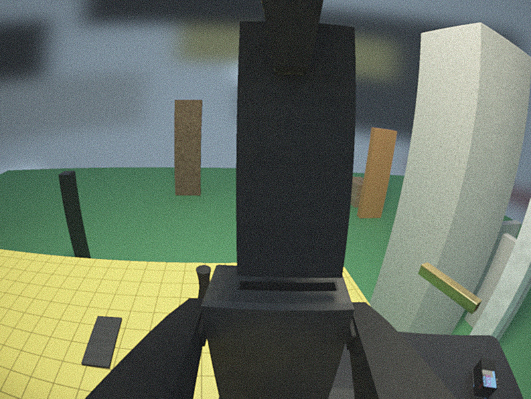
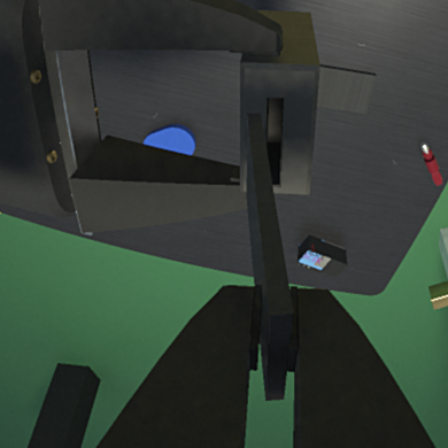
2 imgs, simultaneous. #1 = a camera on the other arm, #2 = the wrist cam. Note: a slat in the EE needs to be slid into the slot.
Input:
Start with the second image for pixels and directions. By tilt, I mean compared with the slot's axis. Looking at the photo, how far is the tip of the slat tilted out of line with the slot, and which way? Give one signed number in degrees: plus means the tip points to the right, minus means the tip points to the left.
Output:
-7°
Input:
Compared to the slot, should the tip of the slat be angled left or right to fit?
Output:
Right.
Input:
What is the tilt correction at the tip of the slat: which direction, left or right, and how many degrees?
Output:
Right, 7°
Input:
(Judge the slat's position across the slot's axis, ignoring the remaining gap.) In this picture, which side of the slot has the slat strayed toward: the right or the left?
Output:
It has strayed toward the left.
